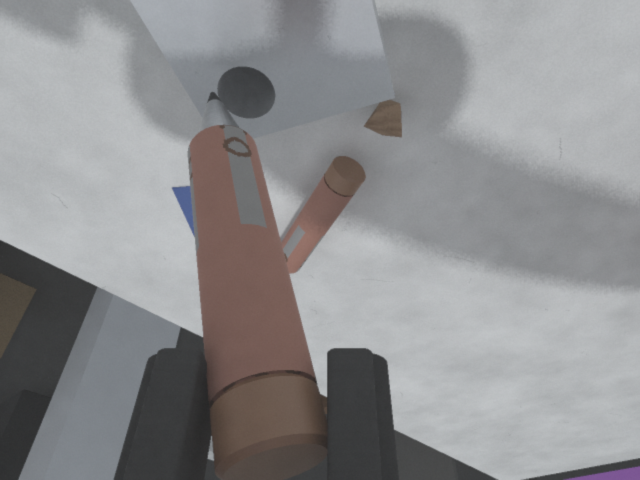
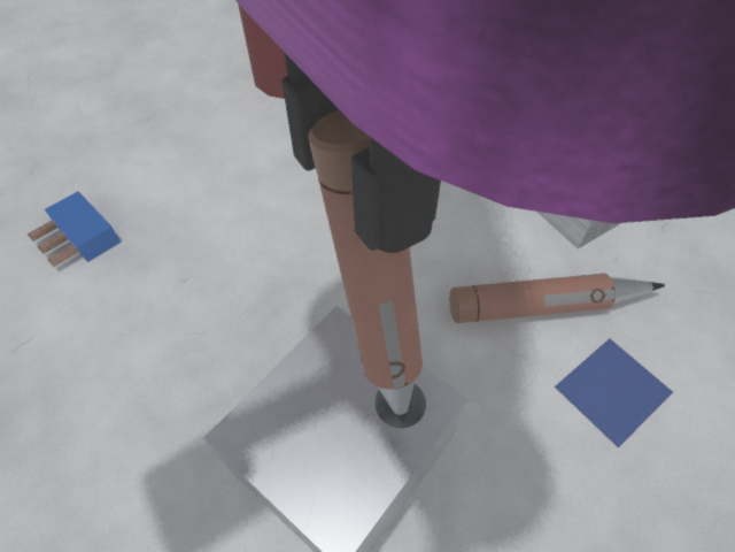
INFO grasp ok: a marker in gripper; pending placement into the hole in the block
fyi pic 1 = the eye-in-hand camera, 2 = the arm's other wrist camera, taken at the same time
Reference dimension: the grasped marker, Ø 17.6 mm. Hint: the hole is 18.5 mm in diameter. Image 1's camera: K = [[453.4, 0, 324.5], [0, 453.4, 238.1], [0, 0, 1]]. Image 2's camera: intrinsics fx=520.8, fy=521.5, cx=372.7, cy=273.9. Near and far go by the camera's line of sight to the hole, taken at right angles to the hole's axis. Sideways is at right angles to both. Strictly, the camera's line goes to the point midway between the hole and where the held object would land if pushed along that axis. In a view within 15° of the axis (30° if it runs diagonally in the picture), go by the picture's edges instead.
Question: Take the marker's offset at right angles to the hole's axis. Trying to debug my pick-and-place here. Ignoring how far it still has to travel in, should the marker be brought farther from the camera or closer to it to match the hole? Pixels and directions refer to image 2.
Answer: Farther
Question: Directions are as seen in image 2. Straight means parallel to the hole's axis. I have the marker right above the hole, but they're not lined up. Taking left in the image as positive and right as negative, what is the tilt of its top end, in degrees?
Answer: 9.5°
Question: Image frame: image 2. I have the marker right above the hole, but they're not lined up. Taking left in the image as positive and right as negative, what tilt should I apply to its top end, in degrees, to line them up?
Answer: -9.5°
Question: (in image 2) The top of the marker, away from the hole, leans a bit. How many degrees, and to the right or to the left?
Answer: 9.5° to the left
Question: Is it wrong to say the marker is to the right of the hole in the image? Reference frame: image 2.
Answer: No
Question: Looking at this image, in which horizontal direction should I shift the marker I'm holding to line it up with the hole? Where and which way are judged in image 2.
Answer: To the left.
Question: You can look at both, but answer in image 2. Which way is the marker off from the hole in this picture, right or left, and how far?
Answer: Right, 1 mm
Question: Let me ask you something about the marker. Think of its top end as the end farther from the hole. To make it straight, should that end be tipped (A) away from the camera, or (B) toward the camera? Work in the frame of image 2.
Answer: B
